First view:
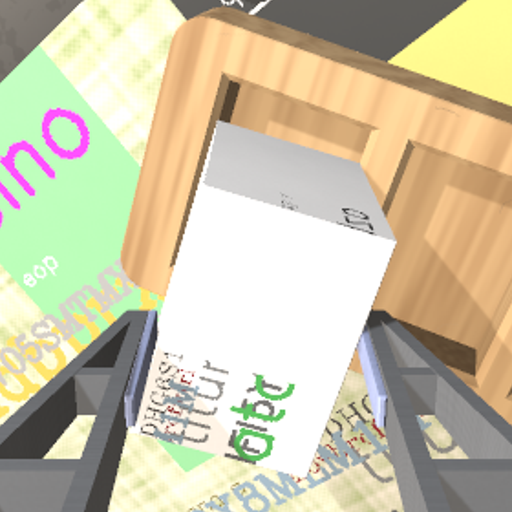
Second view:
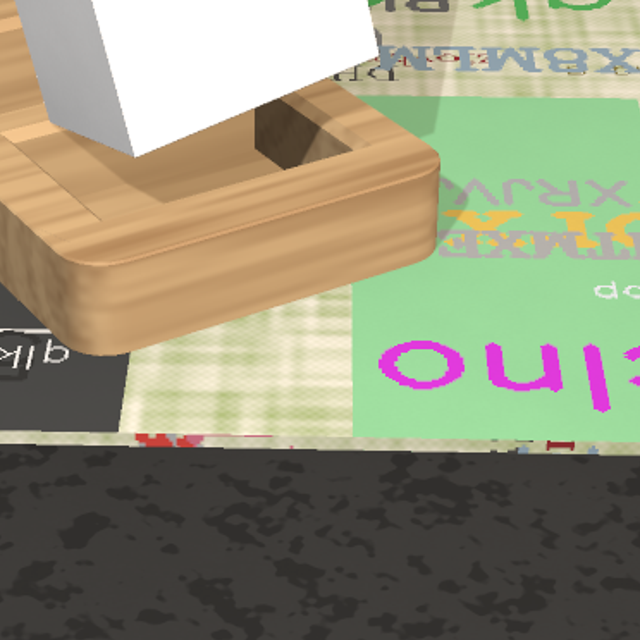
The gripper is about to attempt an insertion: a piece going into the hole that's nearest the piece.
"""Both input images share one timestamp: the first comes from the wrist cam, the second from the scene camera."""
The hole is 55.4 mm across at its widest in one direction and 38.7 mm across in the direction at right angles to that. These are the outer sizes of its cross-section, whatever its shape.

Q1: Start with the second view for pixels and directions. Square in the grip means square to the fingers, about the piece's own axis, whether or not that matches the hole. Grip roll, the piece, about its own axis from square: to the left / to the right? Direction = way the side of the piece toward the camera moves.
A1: Left
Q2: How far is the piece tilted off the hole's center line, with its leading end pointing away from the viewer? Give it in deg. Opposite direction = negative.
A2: -7
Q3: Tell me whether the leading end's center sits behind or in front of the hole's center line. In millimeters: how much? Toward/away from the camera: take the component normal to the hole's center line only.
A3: 4.7 mm behind
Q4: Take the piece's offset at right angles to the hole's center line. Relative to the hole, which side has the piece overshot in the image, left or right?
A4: Right
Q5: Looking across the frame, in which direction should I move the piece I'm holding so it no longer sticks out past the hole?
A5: To the left.
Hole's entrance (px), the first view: (267, 203)
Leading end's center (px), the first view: (257, 238)
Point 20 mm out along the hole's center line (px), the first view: (248, 230)
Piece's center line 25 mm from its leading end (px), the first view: (257, 273)
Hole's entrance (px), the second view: (184, 139)
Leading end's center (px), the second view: (212, 90)
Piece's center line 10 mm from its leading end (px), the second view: (200, 41)
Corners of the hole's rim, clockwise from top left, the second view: (12, 134), (255, 72), (358, 143), (105, 214)
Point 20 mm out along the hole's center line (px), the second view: (182, 43)
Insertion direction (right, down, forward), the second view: [0.01, 0.83, 0.55]
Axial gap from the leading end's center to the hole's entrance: 8.1 mm
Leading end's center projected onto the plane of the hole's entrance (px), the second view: (212, 127)
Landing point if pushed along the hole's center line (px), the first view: (264, 227)
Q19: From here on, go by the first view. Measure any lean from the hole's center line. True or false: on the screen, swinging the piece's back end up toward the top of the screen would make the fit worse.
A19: True
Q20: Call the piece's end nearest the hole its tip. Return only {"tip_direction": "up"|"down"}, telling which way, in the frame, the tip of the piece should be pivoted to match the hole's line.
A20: {"tip_direction": "up"}
